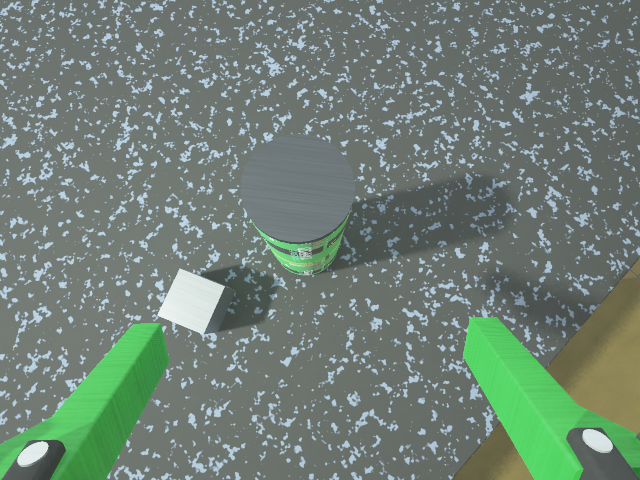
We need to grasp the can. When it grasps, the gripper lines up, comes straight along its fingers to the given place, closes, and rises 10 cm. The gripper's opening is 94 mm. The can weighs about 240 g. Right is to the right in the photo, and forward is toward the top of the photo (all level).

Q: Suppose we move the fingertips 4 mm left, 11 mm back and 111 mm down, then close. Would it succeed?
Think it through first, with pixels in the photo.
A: Open fingertips: (234, 348) and (386, 345)
Their height above the table: 61 mm
Way in: clear.
Between the pads: nothing. They close 55 mm to the side of it.
Answer: No.

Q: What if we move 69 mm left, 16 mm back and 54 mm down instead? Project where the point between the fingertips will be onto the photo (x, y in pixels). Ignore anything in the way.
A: (163, 370)
